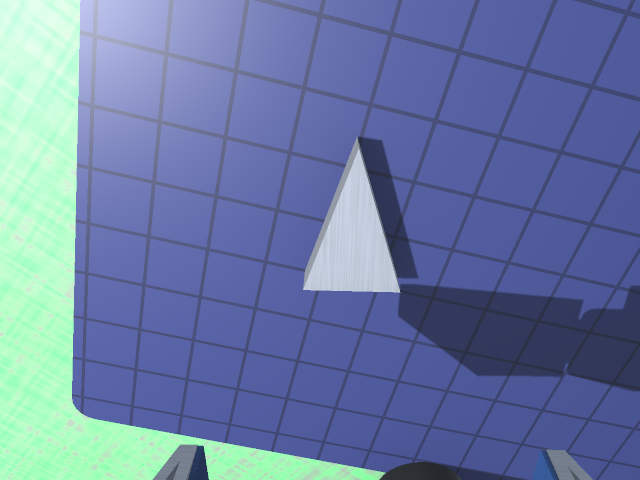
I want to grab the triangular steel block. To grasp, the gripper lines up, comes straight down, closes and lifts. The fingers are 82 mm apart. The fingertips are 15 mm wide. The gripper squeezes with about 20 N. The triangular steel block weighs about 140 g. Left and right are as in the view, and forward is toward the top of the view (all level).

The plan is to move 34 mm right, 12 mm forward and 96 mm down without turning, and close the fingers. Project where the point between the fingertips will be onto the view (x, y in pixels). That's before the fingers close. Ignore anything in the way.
(441, 245)

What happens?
A finger hits the triangular steel block on the way in.
